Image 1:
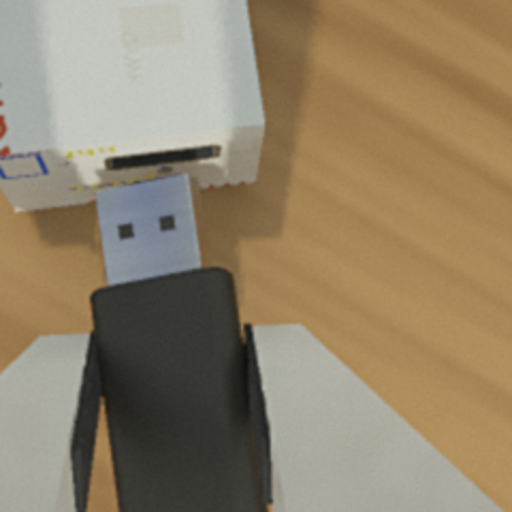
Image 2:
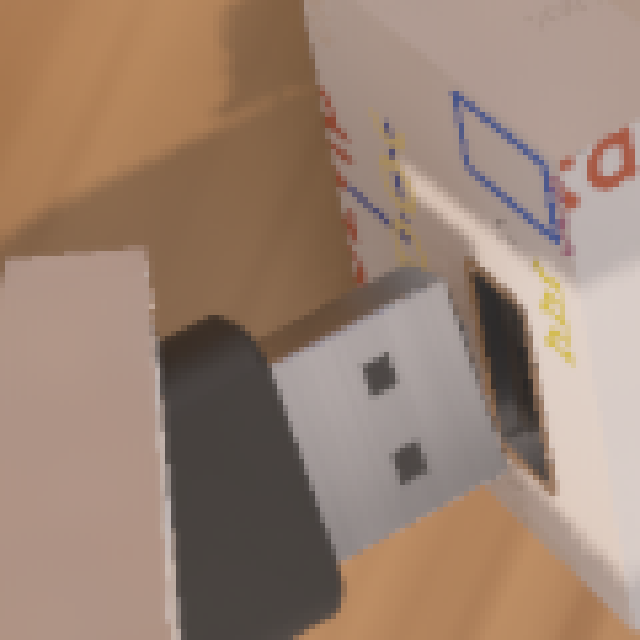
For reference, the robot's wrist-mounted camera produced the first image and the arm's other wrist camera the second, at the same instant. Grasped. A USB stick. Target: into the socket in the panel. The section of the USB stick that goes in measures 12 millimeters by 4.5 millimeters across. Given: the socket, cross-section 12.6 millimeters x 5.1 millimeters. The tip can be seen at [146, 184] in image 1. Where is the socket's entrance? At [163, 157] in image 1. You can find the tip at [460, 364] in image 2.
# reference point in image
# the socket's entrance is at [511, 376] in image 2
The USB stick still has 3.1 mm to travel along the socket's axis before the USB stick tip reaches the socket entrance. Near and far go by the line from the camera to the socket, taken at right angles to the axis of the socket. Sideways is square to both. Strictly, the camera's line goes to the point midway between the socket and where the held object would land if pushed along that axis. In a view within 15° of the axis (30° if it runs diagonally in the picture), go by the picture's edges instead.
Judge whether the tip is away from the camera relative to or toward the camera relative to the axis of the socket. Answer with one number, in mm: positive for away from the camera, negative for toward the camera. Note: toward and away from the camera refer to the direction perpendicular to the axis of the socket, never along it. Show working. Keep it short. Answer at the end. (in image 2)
Image 2: tip at [460, 364], socket at [511, 376]
Image 1: tip at [146, 184], socket at [163, 157]
Let g be the gap along the axis, d the offset away from image 2's camera, and s the offset downward in image 2
s ≈ -1.9 mm
In image 2 it looks 2.3 mm out along the axis: 0.93 g + 0.36 d = 2.3
In image 1 it looks -2.4 mm across the axis (right is positive): 0.68 d + 0.74 s = -2.4
Solving: g = 3.0 mm, d = -1.5 mm
Final answer: -1.5
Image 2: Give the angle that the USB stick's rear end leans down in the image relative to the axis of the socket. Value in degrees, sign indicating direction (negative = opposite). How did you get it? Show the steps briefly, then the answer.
Tip at [460, 364]
10 mm back along its center line: [312, 443]
If it were straight, that would be at [312, 443]
The difference has a component of 0.0 px down in the image
At about 18.81 px/mm, that's 0.0 / 18.81 = 0.0 mm
Its rear end leans asin(0.0 / 10) = 0° that way
Final answer: 0
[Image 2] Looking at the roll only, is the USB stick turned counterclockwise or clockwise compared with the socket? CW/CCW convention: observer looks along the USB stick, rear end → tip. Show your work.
Across its tip, its midline runs from [427, 267] to [493, 461]
Matched to the socket, that would run from [444, 279] to [474, 447]
So it's rolled about 19° counterclockwise
Final answer: counterclockwise
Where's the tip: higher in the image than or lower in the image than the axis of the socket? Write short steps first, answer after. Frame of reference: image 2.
Tip at [460, 364], socket at [511, 376]
Gap along the axis ≈ 3.1 mm
Pushed straight in, it lands at [504, 341]
Its miss has a component of 33.9 px up in the image
Scale that way ≈ 18.29 px/mm
Offset = 33.9 / 18.29 = 1.9 mm
Final answer: higher
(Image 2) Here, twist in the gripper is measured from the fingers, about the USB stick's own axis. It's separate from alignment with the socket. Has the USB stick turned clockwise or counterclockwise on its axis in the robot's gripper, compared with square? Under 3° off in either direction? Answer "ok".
counterclockwise
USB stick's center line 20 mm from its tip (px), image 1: [169, 346]
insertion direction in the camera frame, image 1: [-0.16, -0.98, 0.10]
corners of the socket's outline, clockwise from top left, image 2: [471, 266], [521, 310], [550, 485], [501, 438]
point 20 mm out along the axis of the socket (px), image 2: [214, 534]
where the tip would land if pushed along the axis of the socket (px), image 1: [143, 160]
